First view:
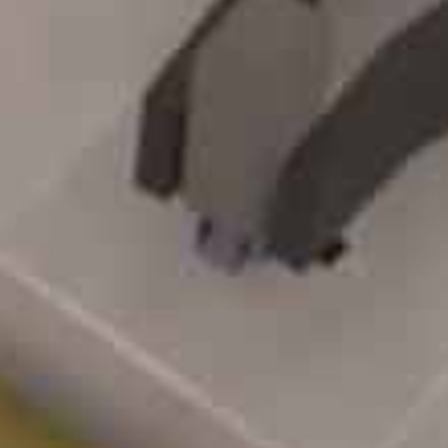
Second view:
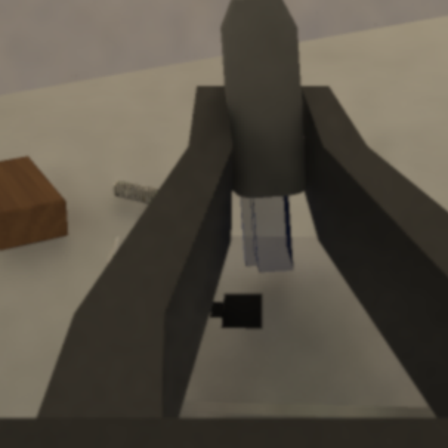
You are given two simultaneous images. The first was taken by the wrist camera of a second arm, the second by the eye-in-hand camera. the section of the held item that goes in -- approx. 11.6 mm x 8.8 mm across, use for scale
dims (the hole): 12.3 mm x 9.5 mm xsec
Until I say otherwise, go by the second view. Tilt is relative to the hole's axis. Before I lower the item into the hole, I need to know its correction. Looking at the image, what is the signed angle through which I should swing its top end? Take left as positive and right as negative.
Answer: -3°
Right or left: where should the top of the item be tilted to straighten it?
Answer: right
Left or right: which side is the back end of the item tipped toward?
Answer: Left
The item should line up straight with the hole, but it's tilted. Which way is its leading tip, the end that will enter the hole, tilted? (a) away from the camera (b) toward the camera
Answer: b
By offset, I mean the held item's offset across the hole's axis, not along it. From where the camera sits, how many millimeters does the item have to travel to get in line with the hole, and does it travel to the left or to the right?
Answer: 6 mm, to the left
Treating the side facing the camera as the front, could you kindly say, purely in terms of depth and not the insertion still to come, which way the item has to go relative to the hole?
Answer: Toward the front
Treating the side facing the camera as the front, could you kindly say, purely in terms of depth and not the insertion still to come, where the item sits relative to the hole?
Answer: Behind it
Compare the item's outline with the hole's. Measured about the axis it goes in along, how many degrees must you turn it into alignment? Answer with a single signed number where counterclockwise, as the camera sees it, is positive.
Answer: -5 degrees
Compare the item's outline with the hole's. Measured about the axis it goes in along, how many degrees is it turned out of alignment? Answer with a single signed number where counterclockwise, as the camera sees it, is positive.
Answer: +5 degrees
